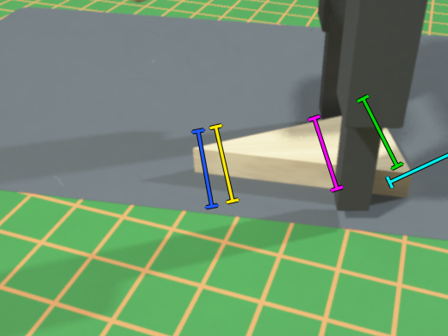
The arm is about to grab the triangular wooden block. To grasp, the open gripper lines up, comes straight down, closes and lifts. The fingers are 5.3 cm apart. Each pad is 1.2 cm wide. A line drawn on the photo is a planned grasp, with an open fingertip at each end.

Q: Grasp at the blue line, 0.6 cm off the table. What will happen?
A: It's held firmly, and lifts cleanly.
